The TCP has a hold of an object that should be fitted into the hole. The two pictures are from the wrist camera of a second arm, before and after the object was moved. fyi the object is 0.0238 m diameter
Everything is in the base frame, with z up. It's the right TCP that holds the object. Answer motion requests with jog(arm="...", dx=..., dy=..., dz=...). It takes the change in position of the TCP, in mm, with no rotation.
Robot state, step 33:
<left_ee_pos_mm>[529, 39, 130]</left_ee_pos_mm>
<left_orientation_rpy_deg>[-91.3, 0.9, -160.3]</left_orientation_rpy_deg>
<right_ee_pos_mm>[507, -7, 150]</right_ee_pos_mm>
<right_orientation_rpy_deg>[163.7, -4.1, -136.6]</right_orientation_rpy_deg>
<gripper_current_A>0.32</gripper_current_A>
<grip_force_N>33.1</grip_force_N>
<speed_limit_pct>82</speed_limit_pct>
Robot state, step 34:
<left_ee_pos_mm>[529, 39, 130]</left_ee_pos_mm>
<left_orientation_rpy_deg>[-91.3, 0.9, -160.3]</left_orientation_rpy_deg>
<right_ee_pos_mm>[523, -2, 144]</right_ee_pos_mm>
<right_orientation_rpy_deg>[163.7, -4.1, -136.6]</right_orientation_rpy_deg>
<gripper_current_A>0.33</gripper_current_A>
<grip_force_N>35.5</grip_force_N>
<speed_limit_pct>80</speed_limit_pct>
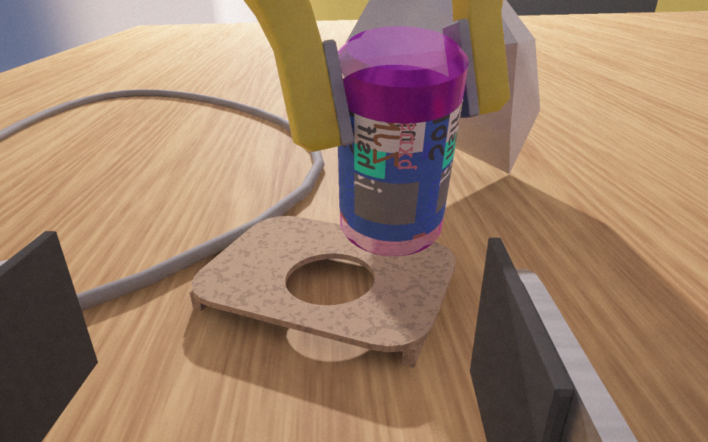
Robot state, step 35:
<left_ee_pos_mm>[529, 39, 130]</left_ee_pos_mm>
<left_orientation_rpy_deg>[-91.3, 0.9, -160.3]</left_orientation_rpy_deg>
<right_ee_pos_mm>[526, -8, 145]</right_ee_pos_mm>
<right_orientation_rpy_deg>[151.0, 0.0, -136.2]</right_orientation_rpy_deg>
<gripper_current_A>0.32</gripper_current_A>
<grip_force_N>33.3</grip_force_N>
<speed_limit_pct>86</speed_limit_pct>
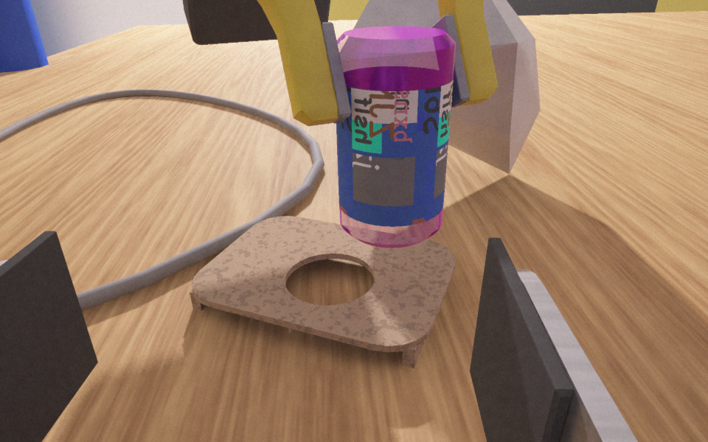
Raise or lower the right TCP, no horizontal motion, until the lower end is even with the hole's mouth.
jog(arm="right", dx=0, dy=0, dz=-23)
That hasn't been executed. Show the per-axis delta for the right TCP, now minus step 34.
[3, -6, 1]
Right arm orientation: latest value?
[151.0, 0.0, -136.2]
